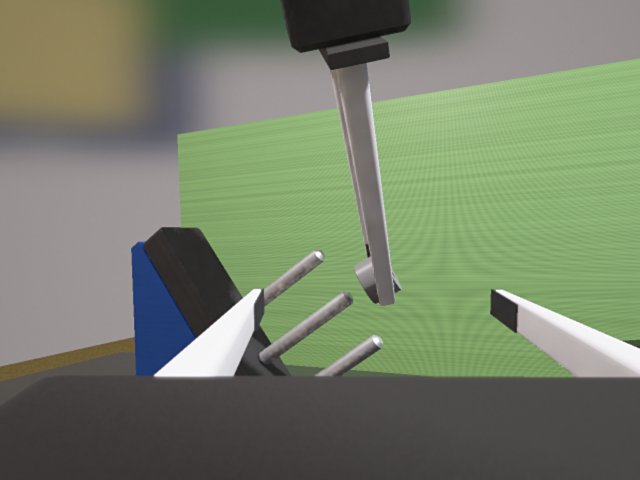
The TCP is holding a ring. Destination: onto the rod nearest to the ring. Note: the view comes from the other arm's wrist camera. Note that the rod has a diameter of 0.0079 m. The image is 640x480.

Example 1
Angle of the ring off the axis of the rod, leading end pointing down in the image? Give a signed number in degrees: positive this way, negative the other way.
-7

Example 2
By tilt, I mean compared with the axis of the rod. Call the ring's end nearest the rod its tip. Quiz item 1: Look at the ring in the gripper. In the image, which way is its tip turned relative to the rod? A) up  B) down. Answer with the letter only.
A

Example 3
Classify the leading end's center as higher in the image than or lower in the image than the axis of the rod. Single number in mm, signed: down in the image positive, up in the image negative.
0

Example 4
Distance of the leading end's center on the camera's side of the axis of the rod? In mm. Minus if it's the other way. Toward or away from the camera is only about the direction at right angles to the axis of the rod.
0

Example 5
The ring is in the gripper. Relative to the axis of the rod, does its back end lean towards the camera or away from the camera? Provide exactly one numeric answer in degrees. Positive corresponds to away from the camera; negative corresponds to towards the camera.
10

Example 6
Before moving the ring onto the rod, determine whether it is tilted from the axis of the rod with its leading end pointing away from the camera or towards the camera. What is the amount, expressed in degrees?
towards, 10°

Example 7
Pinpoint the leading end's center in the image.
[364, 285]

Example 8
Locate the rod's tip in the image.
[350, 295]

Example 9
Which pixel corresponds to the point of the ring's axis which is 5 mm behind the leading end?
[373, 280]

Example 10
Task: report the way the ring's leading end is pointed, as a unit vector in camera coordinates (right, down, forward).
[-0.85, 0.50, 0.16]

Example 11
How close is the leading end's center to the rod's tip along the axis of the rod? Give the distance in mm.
10 mm

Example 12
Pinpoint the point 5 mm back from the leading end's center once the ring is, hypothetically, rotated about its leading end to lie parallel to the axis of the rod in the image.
[372, 279]

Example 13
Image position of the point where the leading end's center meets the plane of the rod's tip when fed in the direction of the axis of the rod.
[350, 295]
